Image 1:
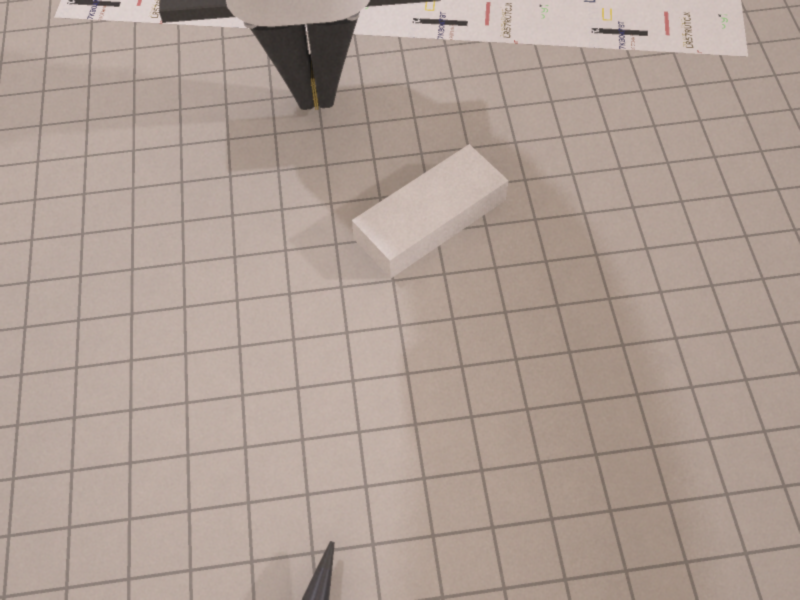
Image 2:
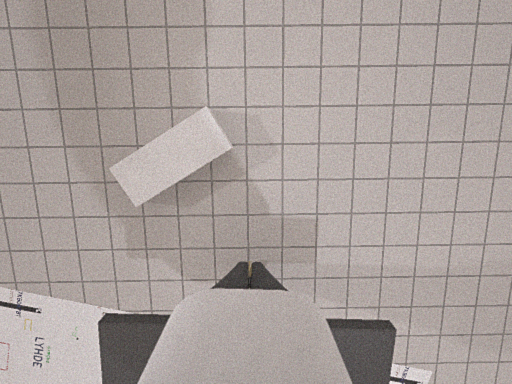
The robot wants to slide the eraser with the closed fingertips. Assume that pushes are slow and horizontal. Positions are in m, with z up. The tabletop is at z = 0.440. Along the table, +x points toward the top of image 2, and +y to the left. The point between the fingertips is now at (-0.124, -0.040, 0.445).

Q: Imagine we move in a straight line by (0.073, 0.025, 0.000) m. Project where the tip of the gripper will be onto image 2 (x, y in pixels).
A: (199, 135)

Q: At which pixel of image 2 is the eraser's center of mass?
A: (173, 157)

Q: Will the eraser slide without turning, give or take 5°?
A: No.

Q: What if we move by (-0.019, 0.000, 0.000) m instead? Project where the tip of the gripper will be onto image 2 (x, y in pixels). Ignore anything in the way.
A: (250, 304)

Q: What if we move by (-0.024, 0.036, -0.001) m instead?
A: (186, 312)
